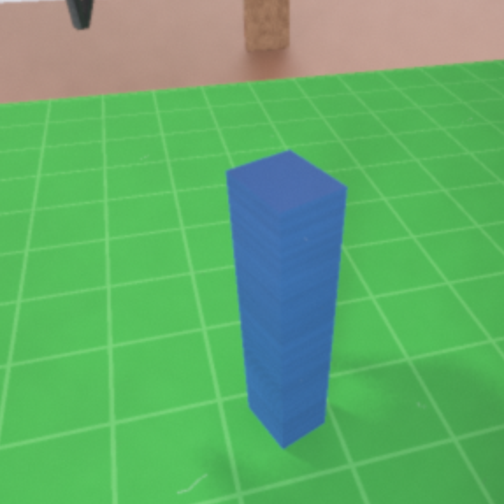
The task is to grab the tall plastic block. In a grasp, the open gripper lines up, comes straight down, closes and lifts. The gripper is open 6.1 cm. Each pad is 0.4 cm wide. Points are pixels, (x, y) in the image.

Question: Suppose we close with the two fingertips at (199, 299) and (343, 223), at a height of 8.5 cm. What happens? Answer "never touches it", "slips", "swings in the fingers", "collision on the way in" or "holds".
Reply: holds
